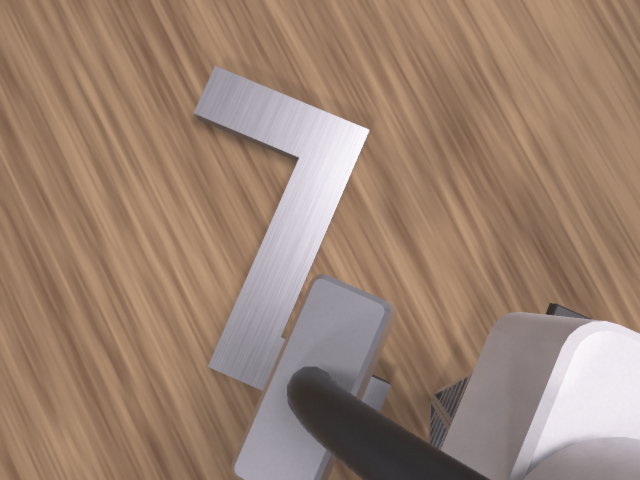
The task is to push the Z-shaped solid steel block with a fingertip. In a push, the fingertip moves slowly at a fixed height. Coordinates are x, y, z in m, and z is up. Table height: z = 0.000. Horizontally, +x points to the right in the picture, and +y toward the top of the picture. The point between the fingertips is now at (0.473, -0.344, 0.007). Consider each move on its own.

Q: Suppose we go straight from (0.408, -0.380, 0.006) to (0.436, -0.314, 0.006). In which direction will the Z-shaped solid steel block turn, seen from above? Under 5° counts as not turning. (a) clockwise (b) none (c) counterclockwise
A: c

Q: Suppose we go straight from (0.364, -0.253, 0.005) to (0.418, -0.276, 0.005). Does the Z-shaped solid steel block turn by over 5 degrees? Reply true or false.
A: false

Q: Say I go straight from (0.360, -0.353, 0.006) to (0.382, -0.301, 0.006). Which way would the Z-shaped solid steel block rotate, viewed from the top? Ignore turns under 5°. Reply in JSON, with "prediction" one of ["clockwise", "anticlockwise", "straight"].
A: {"prediction": "straight"}

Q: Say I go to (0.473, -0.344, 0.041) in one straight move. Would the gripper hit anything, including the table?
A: No.

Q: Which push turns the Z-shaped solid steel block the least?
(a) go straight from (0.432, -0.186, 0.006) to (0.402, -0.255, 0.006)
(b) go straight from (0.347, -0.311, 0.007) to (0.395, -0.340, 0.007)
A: (a)
